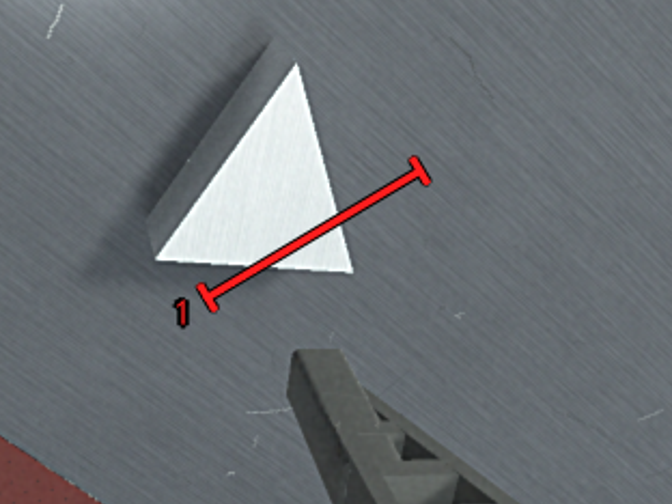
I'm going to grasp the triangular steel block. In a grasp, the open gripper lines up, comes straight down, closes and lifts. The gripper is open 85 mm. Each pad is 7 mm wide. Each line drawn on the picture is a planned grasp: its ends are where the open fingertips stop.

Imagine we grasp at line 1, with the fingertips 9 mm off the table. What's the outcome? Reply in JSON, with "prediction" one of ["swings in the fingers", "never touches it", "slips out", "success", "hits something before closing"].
{"prediction": "slips out"}
